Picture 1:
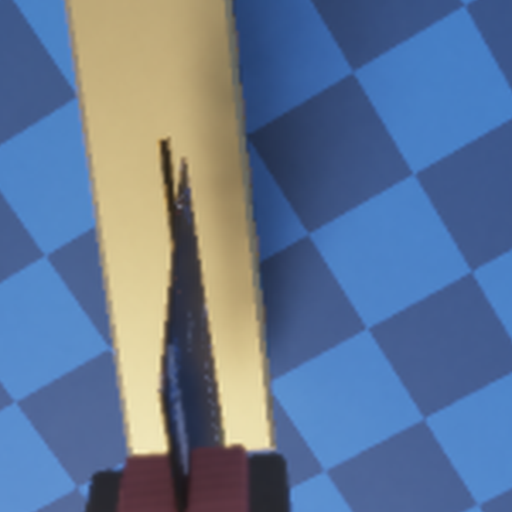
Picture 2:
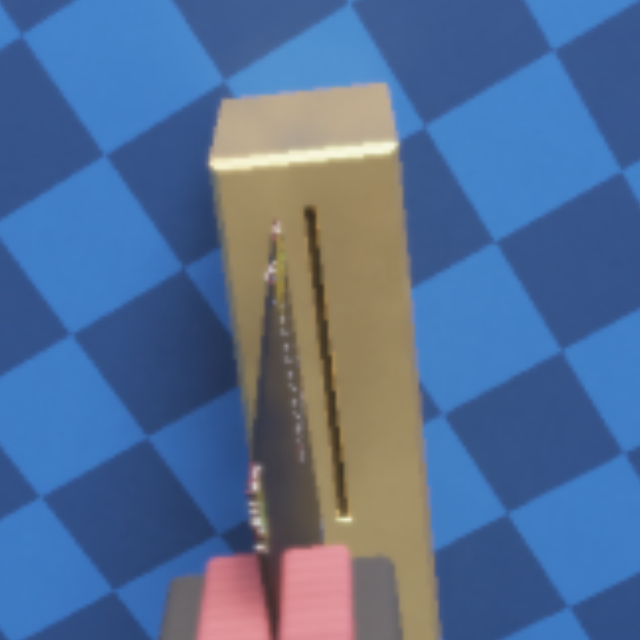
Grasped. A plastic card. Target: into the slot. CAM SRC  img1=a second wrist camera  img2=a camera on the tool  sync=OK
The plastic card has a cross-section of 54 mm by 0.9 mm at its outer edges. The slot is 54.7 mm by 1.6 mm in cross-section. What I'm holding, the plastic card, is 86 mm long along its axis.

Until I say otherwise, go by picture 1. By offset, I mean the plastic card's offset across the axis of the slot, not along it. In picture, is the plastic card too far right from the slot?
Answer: Yes

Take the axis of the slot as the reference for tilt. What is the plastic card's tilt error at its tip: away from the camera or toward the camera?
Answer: The tip is off by 2° toward the camera.

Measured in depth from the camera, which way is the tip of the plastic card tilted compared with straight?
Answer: Toward the camera

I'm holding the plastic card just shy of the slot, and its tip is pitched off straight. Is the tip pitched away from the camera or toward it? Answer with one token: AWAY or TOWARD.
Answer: TOWARD
